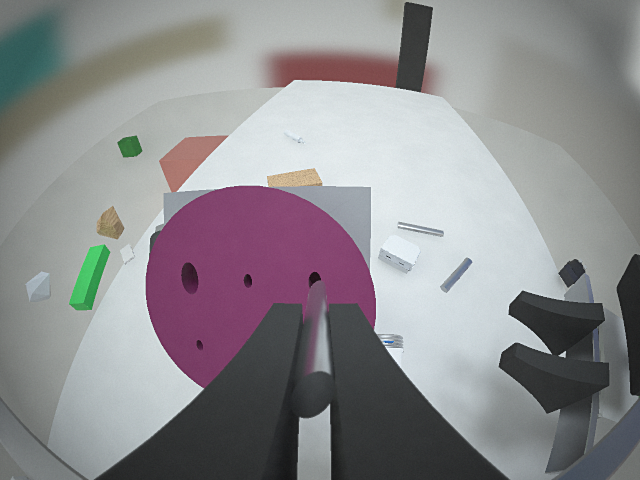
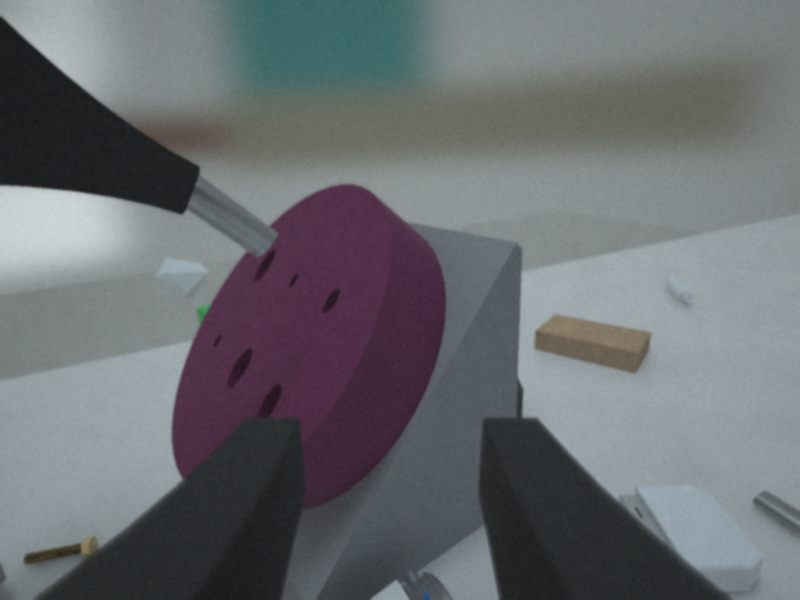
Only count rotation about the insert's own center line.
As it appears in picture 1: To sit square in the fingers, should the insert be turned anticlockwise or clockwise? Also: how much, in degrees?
21° anticlockwise

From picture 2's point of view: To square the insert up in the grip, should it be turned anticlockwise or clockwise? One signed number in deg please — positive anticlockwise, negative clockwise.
21

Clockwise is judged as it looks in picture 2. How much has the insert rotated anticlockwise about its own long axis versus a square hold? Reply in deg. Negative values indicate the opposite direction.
-21

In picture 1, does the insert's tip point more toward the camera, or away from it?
Away

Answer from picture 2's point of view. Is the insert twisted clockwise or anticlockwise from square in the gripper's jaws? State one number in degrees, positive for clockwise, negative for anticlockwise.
21

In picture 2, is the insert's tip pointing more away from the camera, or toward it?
Away
